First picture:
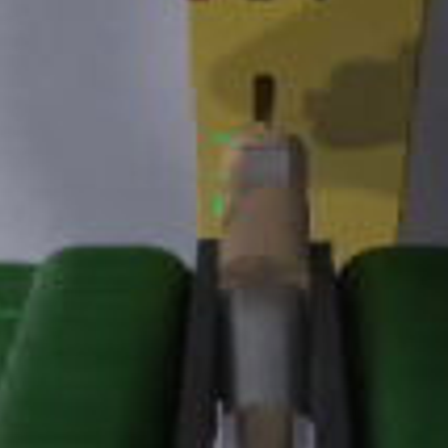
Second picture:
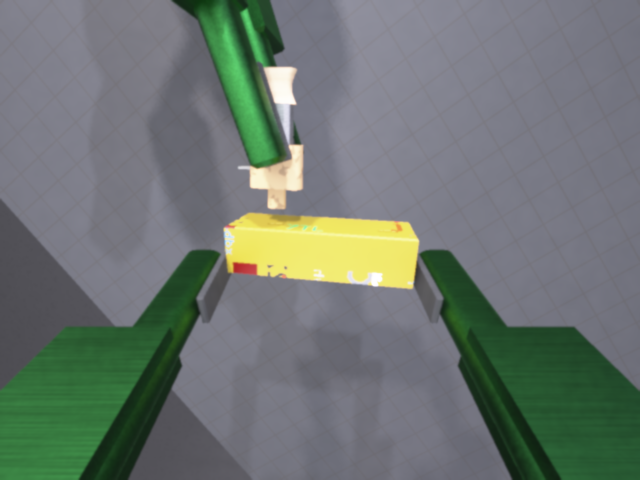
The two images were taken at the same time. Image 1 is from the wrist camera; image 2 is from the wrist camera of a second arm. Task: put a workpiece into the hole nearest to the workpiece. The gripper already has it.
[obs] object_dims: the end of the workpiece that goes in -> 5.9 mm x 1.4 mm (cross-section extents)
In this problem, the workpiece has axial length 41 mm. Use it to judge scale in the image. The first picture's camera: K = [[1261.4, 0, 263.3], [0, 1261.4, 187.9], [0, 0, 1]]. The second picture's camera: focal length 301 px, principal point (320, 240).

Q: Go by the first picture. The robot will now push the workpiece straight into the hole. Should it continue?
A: Yes. It's lined up and straight, so guide it straight in.
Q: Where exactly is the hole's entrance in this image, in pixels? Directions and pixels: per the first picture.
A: (264, 101)
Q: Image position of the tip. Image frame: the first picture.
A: (264, 142)
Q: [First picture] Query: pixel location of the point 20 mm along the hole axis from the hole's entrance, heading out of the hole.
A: (264, 264)
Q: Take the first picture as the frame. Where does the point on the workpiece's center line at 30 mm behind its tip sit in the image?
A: (264, 427)
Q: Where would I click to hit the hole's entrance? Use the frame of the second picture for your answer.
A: (276, 224)
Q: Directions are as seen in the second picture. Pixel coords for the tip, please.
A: (276, 208)
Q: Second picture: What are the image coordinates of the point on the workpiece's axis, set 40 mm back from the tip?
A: (275, 73)
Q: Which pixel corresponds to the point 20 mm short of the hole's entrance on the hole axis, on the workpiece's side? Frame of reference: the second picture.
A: (275, 163)
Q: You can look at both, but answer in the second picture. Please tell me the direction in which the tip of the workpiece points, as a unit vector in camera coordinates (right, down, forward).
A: [-0.04, 0.95, 0.31]
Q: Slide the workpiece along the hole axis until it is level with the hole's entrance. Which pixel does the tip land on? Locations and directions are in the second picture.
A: (277, 224)
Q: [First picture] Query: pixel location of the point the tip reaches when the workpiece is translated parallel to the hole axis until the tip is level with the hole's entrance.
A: (265, 101)
